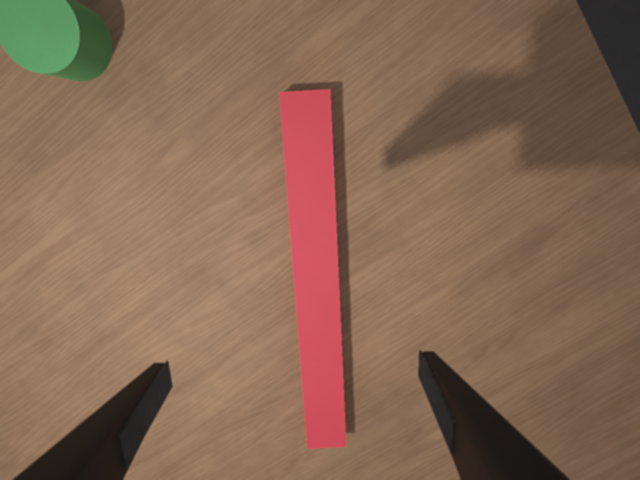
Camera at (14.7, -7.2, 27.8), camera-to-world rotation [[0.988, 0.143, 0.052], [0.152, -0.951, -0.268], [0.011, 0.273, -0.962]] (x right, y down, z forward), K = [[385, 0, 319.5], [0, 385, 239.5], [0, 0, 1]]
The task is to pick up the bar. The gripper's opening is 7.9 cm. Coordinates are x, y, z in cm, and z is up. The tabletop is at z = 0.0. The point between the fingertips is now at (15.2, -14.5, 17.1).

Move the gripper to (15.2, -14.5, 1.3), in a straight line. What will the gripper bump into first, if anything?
Nothing

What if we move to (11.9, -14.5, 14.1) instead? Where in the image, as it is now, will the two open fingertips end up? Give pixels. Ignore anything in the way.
(114, 315) and (316, 307)

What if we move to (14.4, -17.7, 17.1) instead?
(143, 450) and (375, 440)
